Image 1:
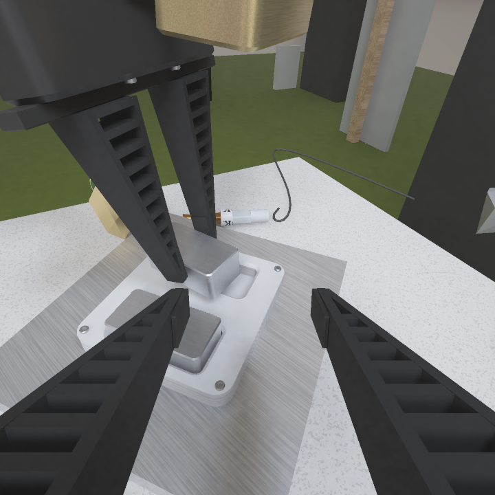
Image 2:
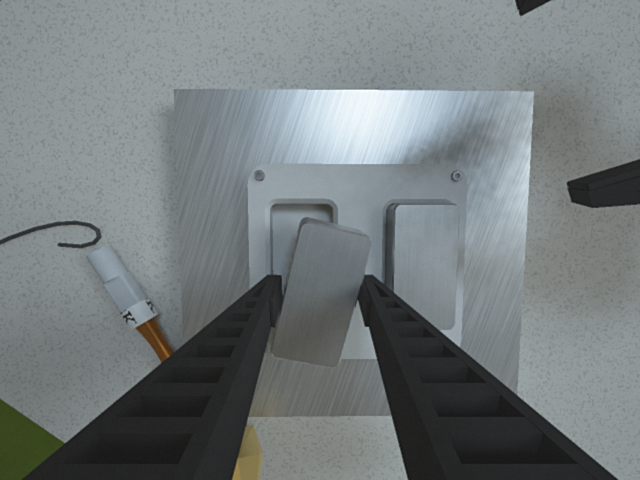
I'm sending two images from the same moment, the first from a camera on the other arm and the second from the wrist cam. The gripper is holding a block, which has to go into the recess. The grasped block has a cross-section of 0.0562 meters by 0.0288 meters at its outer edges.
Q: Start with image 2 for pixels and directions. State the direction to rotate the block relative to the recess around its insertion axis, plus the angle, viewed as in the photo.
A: counterclockwise, 14°
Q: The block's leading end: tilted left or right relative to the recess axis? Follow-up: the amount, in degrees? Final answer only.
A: Left, 3 degrees
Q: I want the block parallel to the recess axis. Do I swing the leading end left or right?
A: Right
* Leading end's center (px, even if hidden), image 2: [317, 282]
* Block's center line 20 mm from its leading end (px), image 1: [189, 245]
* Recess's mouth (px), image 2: [301, 264]
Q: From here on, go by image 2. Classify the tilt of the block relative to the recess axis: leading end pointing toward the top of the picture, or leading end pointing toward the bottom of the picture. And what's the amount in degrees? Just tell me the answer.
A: Up, 5 degrees
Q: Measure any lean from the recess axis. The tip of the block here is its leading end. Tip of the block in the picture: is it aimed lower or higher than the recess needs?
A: higher
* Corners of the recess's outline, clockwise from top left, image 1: [184, 245], [258, 267], [241, 298], [161, 271]
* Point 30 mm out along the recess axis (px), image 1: [209, 233]
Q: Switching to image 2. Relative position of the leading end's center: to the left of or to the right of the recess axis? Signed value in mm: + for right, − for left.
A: 7.5
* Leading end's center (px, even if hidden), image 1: [194, 269]
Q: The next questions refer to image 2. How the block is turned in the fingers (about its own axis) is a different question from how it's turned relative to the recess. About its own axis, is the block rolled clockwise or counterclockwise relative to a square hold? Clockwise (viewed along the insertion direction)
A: Clockwise
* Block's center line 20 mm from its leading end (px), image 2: [320, 298]
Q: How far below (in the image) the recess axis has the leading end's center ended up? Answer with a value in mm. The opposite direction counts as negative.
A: 7.7
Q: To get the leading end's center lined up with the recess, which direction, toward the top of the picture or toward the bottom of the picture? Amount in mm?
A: Up, 7.7 mm
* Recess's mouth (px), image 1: [210, 269]
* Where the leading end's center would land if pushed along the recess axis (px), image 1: [195, 273]
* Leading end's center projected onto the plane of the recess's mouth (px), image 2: [317, 280]
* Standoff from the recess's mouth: 3.7 mm
